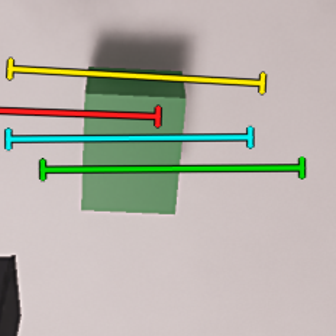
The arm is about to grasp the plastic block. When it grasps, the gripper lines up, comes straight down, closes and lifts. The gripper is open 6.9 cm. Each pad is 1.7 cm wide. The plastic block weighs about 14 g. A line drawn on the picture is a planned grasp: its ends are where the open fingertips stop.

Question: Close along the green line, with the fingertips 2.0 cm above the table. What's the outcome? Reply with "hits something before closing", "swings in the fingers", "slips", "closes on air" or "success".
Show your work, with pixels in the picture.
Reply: Open fingertips: (42, 169) and (301, 167)
Way in: clear.
Between the pads: nothing. They close 0.5 cm short of it.
Answer: closes on air
